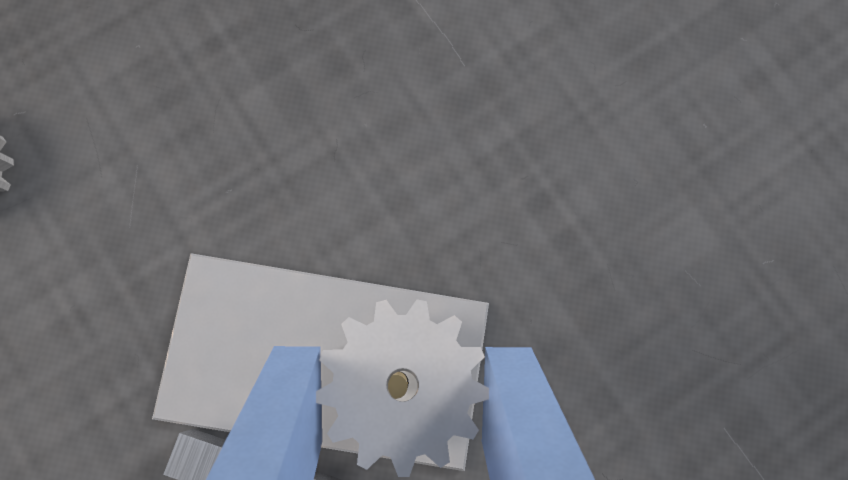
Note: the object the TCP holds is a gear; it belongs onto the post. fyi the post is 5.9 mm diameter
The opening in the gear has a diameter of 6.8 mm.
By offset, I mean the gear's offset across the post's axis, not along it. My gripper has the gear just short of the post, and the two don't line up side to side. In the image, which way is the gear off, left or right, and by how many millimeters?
Right, 1.7 mm
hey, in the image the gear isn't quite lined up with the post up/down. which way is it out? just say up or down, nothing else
up
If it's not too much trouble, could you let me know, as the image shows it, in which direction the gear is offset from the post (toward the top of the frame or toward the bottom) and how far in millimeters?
Toward the top of the frame, 0.7 mm
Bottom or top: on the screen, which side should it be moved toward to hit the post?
bottom
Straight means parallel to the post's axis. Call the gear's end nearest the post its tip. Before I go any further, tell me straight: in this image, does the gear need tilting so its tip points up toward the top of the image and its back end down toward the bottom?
Yes
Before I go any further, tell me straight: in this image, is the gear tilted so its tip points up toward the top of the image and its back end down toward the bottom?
No
